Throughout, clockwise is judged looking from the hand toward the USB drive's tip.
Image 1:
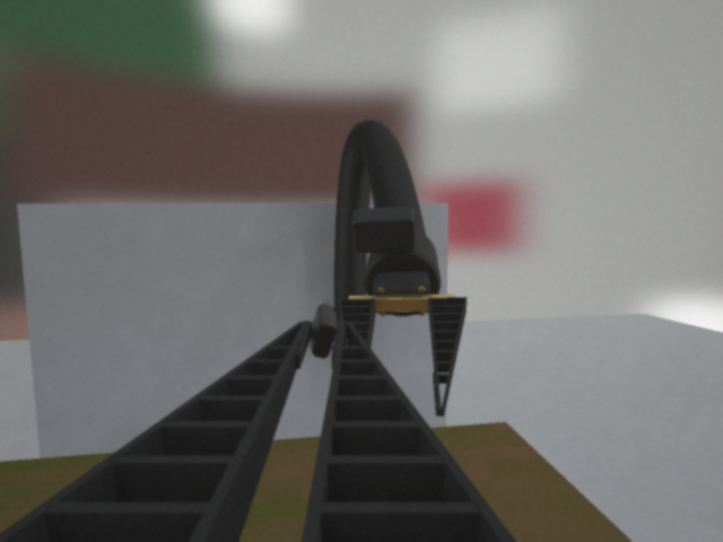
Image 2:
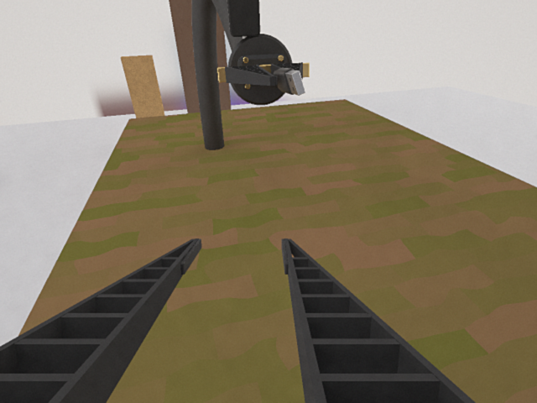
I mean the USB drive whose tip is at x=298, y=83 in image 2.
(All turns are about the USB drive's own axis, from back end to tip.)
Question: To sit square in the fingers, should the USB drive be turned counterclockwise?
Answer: Yes
